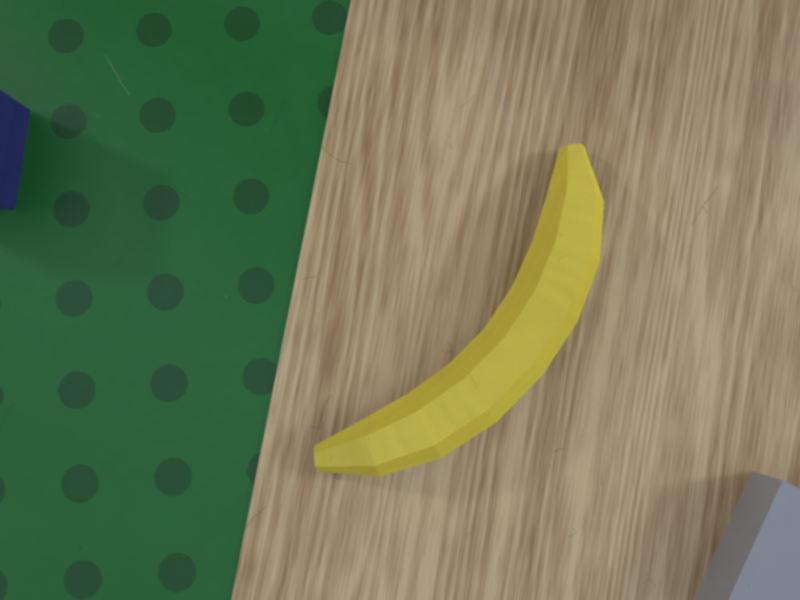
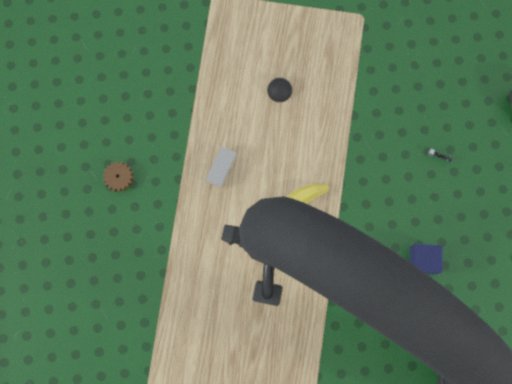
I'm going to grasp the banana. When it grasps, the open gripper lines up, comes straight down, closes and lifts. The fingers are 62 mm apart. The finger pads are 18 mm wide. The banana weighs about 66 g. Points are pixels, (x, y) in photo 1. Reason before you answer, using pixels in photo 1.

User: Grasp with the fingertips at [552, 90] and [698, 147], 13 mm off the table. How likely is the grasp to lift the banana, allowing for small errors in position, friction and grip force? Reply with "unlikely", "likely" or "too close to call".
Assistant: Way in: clear.
Between the pads: nothing. They close 14 mm to the side of it.
Answer: unlikely
